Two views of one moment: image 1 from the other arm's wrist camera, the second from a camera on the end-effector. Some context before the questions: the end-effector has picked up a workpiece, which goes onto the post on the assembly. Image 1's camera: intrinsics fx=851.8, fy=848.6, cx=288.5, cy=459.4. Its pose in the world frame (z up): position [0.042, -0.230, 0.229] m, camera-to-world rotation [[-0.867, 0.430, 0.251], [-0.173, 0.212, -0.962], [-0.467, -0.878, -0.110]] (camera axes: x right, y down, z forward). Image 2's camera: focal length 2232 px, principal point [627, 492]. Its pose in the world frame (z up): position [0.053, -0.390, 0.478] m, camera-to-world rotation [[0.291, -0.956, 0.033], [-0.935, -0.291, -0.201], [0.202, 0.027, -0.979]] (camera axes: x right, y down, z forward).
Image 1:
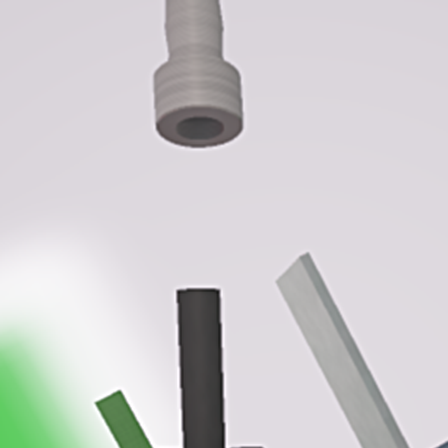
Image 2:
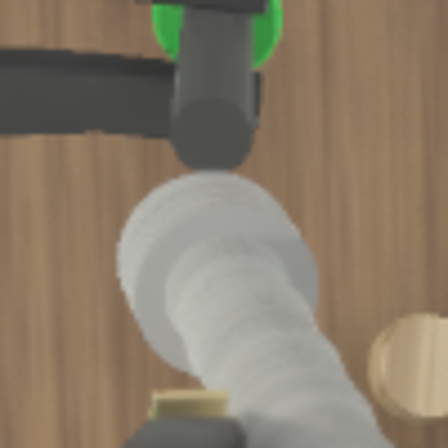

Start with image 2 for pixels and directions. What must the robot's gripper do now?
Swing the workpiece's back end 12 deg left, pivoting on its leading end. Move the workpiece 1.4 mm closer to the camera. Then slide it straight on.
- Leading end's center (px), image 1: [199, 128]
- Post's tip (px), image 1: [198, 289]
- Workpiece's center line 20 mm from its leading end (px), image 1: [193, 25]
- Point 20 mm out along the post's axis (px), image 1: [194, 179]
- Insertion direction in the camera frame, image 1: [0.03, 0.99, 0.11]
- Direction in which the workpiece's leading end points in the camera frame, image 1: [0.06, 0.99, -0.09]
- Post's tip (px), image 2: [211, 136]
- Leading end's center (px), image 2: [207, 256]
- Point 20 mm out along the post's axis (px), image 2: [208, 206]
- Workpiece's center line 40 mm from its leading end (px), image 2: [308, 443]
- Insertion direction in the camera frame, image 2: [-0.15, -0.47, 0.87]
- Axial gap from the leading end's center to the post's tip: 29.0 mm
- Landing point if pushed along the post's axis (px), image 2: [212, 149]
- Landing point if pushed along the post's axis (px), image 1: [205, 289]
